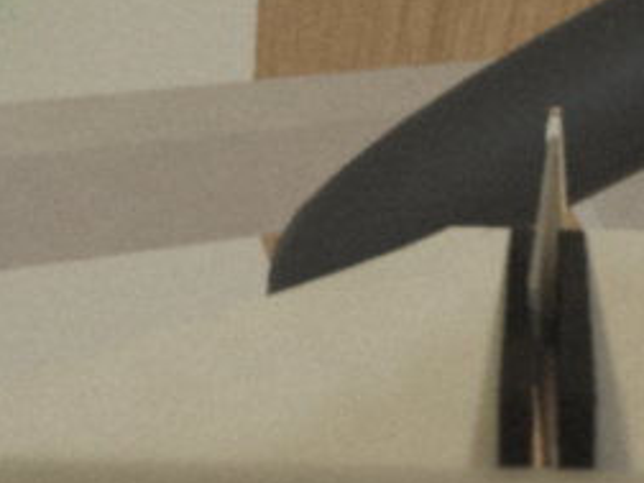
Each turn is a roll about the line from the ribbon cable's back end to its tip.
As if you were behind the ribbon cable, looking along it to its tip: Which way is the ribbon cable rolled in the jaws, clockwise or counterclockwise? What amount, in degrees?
counterclockwise, 4.8°
